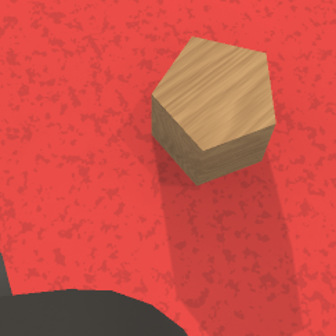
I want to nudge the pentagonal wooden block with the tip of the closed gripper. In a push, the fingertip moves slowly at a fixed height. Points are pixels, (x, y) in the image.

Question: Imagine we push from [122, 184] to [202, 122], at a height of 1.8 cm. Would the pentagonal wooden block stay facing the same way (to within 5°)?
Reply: Yes
